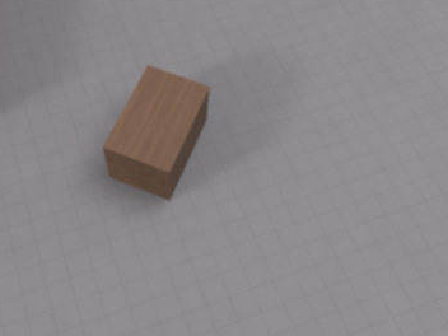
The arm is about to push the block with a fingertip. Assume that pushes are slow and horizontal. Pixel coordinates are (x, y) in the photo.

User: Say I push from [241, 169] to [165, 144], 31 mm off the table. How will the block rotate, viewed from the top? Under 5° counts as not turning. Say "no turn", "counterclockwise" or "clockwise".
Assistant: clockwise

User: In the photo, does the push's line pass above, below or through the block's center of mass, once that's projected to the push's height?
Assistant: Below it

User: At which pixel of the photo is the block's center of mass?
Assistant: [158, 132]

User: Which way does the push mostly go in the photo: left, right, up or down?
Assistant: left
